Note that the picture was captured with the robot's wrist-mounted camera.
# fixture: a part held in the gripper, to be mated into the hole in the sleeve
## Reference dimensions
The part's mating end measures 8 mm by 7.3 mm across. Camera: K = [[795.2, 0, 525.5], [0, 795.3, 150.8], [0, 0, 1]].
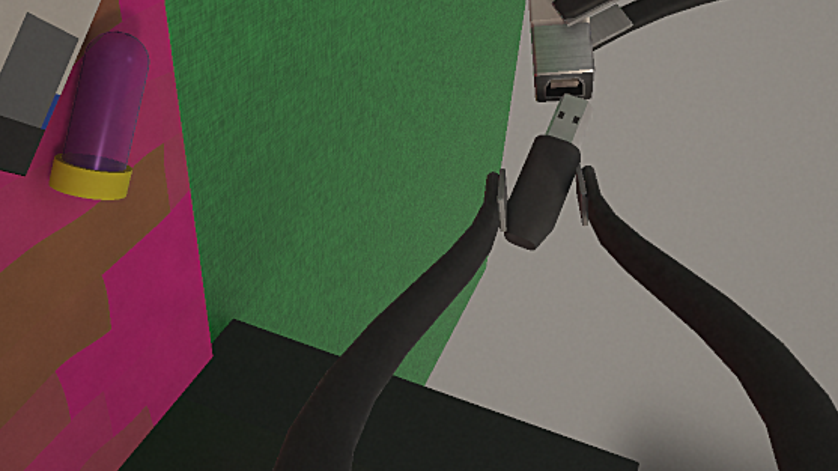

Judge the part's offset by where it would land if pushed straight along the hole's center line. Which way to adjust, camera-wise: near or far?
Near.

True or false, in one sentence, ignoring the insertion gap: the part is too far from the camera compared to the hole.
True, it is too far from the camera.

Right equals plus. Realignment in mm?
-2.6 mm

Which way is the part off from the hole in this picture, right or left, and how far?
Right, 2.6 mm

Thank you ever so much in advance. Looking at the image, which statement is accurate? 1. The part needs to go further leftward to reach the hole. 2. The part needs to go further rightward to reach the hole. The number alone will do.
1

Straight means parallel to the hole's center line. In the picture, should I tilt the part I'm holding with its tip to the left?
Yes

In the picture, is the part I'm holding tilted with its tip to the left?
No
